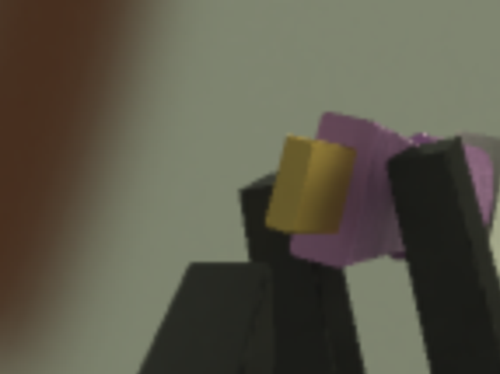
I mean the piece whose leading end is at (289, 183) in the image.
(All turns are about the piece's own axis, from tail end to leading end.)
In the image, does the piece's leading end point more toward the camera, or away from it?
toward
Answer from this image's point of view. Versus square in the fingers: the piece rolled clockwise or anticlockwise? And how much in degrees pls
clockwise, 23°
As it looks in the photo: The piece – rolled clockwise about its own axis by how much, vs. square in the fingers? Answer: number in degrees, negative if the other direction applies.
+23
